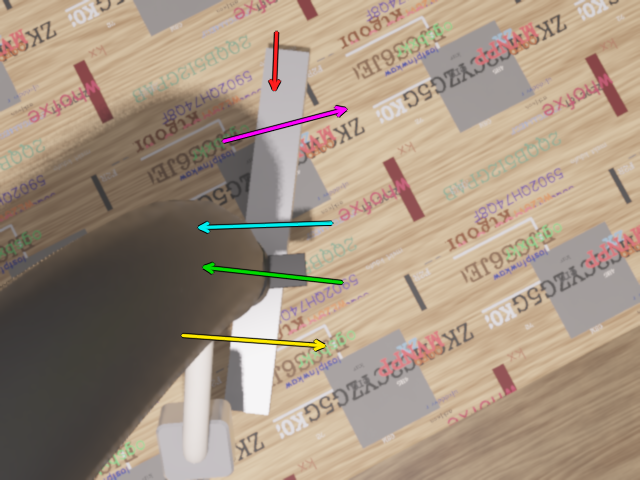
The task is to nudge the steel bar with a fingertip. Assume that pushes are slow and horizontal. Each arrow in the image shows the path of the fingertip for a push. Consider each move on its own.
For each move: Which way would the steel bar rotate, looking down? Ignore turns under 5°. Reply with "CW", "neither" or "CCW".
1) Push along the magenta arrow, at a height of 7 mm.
CW
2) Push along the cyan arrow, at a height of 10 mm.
CCW
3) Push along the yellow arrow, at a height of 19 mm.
CCW
